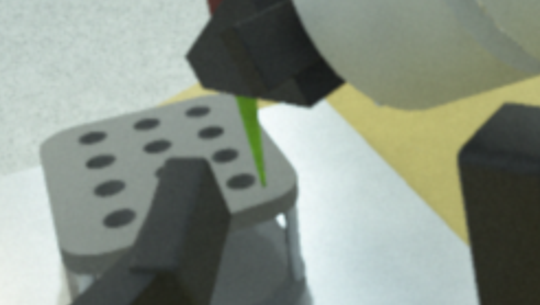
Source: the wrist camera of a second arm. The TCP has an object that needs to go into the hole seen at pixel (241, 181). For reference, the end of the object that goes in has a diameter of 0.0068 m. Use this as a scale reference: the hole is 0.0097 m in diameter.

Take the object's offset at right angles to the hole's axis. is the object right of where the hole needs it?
yes

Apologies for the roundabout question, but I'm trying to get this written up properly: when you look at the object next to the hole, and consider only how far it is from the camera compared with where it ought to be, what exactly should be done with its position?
Move it farther from the camera

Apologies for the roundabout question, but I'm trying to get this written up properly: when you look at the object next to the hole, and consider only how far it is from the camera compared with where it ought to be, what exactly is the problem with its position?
It's too close to the camera

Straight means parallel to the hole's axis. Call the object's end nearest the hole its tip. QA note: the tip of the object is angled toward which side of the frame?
Right

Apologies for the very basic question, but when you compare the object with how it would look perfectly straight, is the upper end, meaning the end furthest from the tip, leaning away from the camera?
No

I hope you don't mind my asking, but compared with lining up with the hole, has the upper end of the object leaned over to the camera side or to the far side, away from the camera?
Camera side

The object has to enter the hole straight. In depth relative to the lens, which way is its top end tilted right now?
Toward the lens
